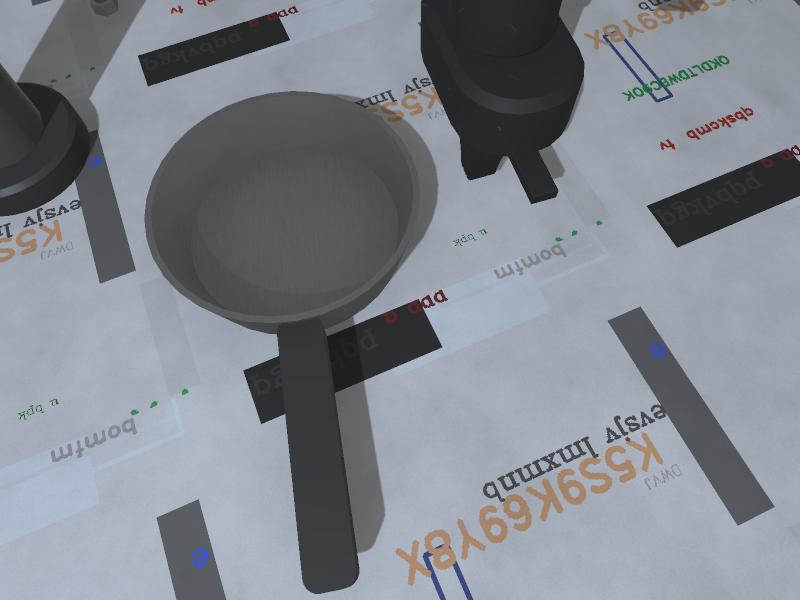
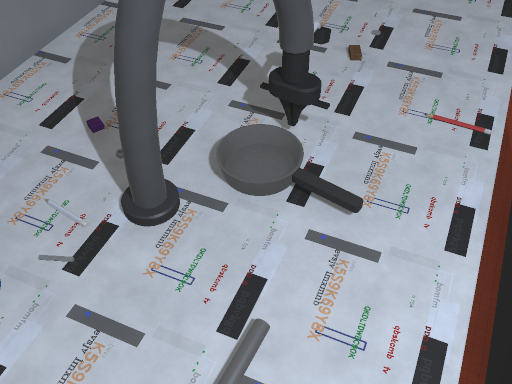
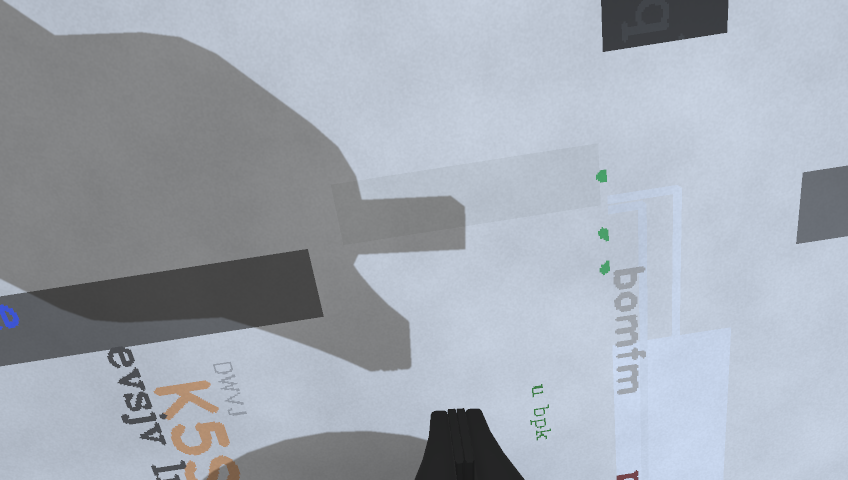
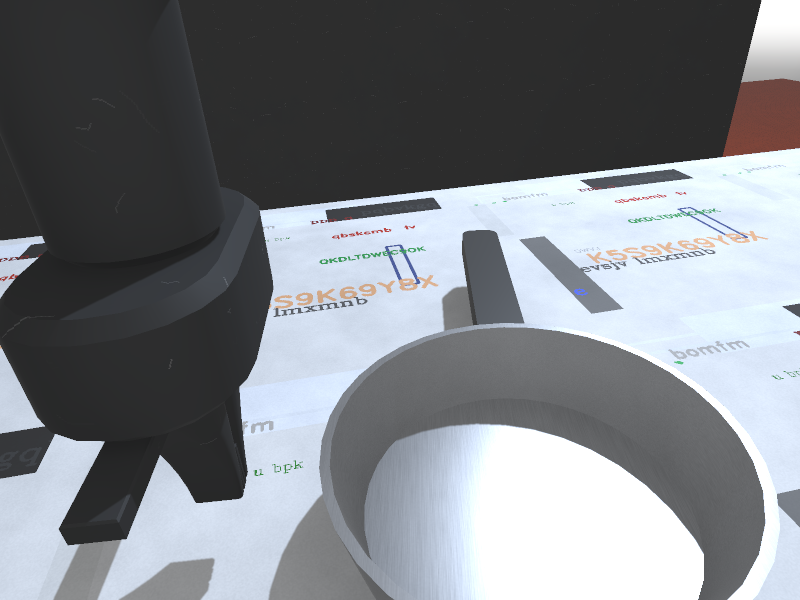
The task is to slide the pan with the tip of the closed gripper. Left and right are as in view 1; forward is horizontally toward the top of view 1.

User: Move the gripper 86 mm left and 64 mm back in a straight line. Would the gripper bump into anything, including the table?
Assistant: Yes.
